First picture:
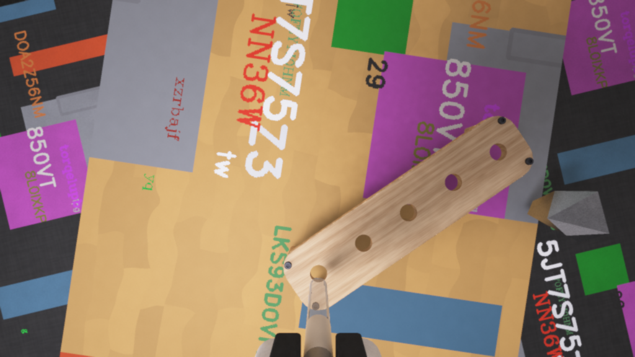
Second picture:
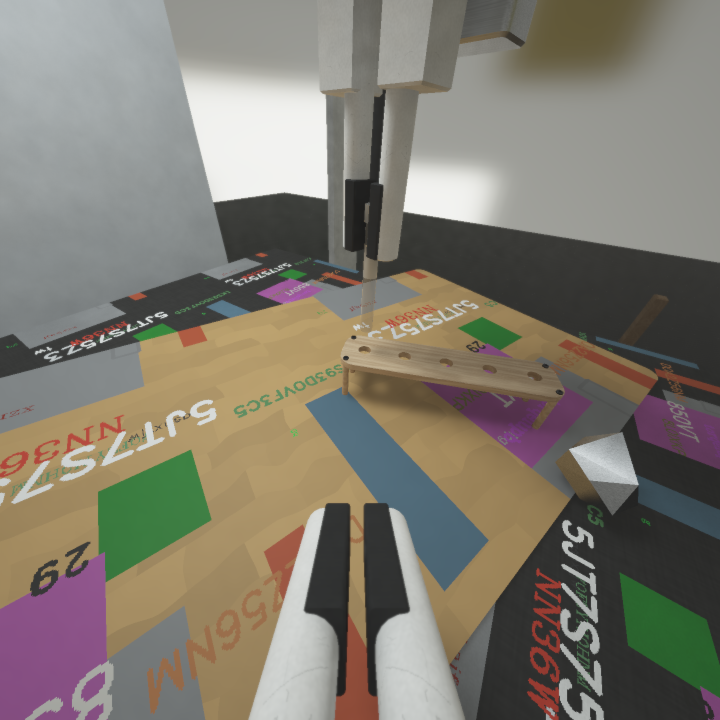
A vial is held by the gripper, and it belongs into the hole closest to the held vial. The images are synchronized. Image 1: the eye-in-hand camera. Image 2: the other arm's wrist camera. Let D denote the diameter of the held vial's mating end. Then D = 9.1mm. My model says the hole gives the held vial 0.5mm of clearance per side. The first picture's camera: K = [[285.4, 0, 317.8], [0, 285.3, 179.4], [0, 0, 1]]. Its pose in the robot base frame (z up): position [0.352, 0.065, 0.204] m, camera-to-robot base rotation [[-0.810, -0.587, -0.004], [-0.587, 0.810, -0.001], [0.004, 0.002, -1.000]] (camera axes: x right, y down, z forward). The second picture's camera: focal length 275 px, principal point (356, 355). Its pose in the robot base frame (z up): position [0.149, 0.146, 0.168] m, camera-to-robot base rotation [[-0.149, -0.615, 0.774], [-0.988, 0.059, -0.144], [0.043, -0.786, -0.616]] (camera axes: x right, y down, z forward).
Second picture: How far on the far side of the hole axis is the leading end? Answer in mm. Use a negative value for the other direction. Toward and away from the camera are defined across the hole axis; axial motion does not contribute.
0.2
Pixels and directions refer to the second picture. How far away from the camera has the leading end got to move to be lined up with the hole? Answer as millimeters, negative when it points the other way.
-0.2
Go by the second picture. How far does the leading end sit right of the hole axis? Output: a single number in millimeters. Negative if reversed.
-0.2
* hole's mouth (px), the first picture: (318, 273)
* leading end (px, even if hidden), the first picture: (318, 285)
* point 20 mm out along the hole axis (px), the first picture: (318, 286)
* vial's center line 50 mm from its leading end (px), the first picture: (318, 339)
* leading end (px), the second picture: (366, 329)
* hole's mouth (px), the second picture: (364, 349)
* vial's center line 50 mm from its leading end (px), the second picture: (370, 263)
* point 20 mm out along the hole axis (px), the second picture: (366, 328)
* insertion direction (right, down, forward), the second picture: [-0.04, 0.79, 0.62]
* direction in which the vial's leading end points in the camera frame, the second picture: [-0.04, 0.79, 0.61]
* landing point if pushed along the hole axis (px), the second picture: (364, 349)
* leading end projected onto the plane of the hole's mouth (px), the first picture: (318, 273)
